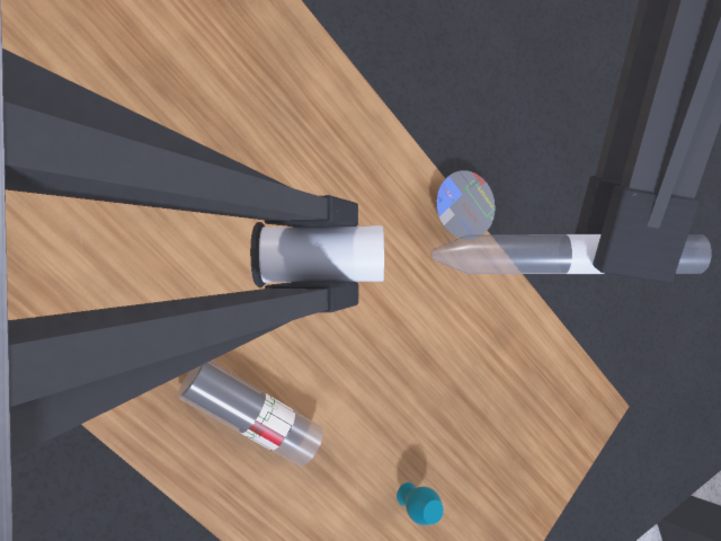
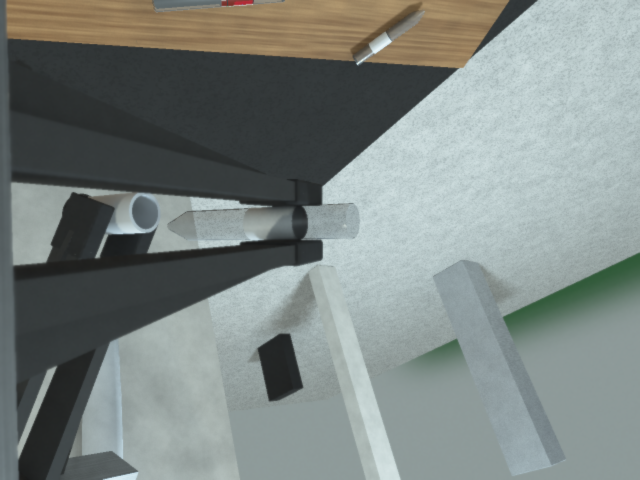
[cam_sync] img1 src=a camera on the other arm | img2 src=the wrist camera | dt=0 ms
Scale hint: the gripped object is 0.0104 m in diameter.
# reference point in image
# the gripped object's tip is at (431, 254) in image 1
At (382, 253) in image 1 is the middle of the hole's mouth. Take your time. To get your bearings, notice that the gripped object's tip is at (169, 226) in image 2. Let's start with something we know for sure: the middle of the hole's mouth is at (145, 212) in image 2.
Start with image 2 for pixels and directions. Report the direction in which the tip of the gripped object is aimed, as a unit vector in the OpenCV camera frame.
[-0.89, 0.01, 0.45]

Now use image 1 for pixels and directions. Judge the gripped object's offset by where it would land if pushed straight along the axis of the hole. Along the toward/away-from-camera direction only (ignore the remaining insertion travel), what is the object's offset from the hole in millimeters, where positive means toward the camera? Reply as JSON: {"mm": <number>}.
{"mm": 5.9}

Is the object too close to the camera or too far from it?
Too close

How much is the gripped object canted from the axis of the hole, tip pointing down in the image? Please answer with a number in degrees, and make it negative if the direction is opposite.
-0.3

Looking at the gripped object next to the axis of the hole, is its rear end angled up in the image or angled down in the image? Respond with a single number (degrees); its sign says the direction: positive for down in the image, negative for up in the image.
0.3

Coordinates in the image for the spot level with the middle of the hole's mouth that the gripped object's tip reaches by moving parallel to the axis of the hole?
(383, 254)

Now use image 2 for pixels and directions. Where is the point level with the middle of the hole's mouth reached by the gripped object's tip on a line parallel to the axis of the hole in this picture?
(143, 227)

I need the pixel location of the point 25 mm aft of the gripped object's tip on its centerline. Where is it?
(226, 224)

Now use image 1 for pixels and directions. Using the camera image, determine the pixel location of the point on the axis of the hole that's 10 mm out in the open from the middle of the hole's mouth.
(418, 253)

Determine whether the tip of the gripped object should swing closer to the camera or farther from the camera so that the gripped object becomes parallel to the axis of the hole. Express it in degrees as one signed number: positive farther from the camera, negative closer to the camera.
-0.8

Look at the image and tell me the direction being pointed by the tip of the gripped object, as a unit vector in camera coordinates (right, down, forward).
[-1.00, 0.00, 0.01]

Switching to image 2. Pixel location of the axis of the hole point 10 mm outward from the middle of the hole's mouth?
(165, 210)
